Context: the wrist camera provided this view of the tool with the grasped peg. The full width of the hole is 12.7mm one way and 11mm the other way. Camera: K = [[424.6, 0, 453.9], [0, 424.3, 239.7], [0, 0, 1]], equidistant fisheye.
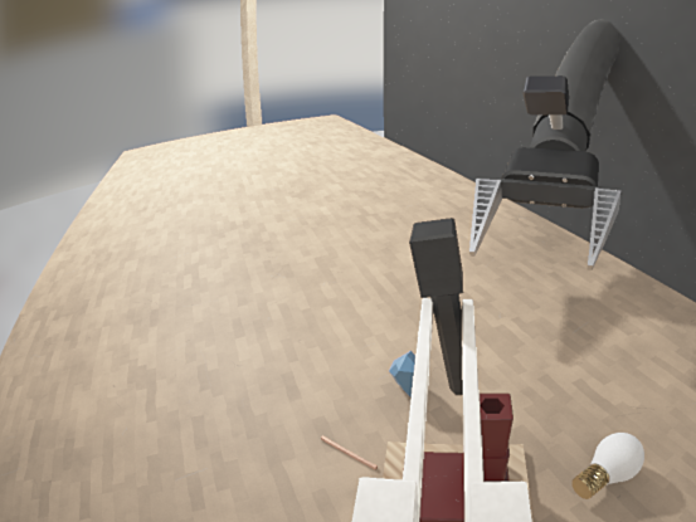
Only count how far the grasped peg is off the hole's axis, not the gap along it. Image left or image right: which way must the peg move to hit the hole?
Image right
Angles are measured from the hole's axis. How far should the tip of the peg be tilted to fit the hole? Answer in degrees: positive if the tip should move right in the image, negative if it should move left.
-9.9°
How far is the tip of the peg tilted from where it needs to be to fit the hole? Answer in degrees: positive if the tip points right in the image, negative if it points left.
+9.9°
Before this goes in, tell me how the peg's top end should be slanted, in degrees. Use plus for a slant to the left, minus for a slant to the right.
-9.9°
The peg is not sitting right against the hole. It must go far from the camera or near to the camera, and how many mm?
Far from the camera, by 2.1 mm.
